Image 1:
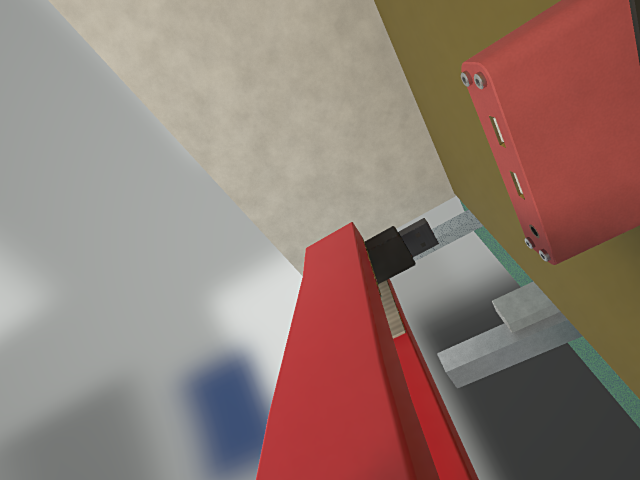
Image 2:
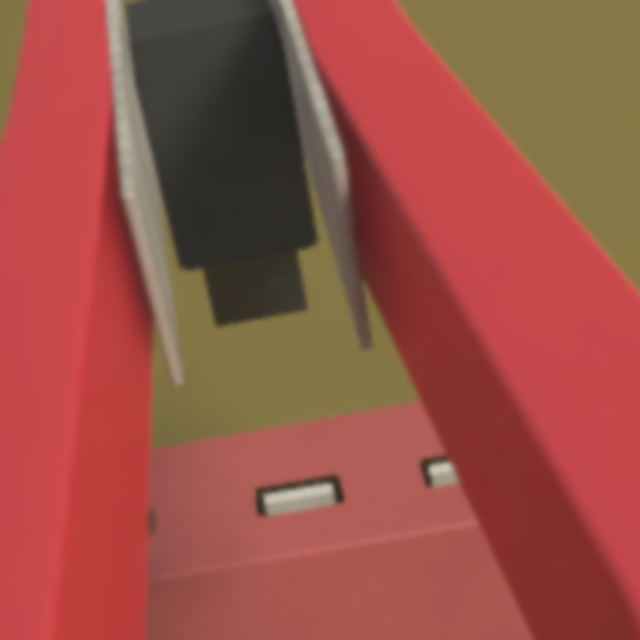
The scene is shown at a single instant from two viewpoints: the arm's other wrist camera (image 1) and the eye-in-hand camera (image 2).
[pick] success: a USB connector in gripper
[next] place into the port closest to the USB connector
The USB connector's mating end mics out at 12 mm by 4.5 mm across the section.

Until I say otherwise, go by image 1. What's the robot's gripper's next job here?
It's lined up and straight, so slide it straight in.
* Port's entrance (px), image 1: (517, 185)
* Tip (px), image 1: (431, 230)
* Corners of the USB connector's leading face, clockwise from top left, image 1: (424, 217), (427, 221), (439, 244), (435, 239)
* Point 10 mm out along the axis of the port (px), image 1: (492, 198)
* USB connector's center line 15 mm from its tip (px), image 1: (398, 248)
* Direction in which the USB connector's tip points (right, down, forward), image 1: [0.85, -0.48, -0.22]
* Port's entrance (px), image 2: (298, 495)
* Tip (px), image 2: (259, 307)
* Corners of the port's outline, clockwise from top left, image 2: (252, 488), (338, 473), (346, 502), (257, 518)
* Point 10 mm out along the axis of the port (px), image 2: (288, 446)
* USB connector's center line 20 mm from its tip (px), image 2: (234, 186)
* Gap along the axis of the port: 35.9 mm
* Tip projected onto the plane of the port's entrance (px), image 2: (298, 495)
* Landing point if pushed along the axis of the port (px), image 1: (517, 185)
